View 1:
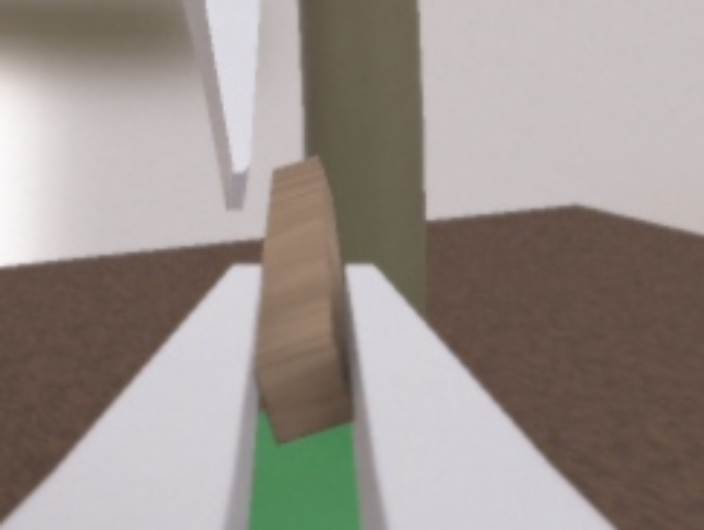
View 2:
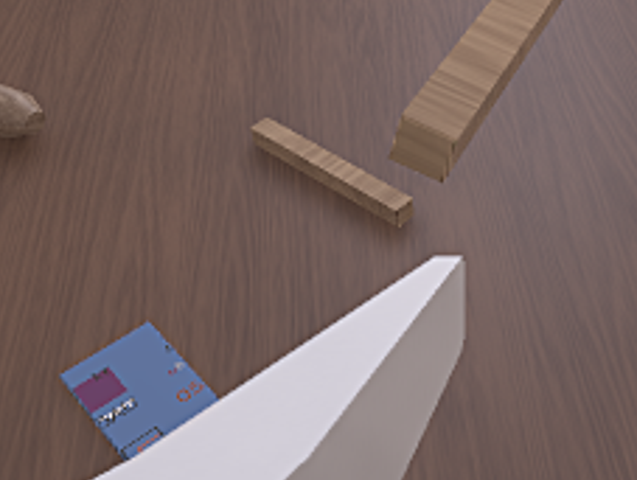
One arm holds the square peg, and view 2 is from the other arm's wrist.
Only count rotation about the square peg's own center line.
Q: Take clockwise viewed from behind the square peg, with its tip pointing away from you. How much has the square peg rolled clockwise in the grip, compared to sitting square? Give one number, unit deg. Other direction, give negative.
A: -18
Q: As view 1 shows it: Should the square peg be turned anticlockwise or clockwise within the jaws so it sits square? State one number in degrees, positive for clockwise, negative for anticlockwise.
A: 18
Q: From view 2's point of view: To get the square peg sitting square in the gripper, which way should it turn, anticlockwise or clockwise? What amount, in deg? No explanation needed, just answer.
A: Anticlockwise, 18 degrees
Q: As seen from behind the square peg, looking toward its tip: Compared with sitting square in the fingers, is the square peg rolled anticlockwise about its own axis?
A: Yes
